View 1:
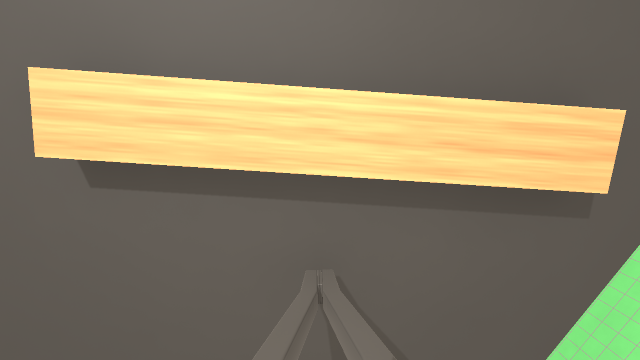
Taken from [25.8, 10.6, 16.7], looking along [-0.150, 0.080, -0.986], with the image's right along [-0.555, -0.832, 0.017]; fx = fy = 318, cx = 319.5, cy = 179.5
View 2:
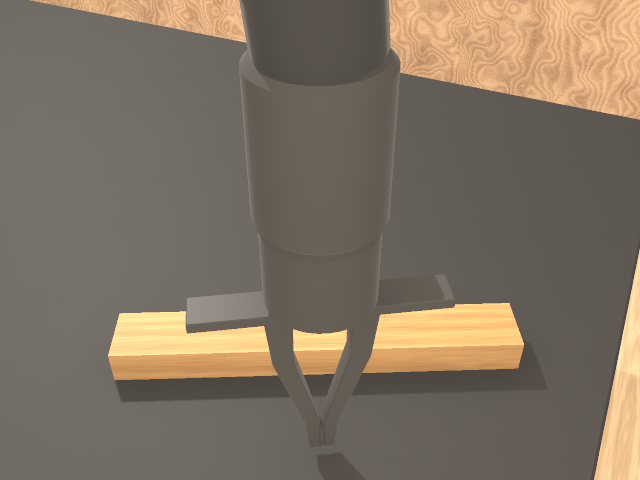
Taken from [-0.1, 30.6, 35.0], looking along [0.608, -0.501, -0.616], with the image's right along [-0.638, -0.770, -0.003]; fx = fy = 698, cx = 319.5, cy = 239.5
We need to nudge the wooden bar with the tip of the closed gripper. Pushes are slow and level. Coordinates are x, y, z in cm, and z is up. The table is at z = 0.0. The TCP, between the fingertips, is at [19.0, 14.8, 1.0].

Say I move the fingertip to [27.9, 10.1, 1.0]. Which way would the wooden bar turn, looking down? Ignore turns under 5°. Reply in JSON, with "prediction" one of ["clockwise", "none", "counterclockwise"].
{"prediction": "clockwise"}

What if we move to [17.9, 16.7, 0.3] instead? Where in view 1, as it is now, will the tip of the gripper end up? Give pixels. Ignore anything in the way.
[303, 305]

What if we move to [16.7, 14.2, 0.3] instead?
[351, 298]
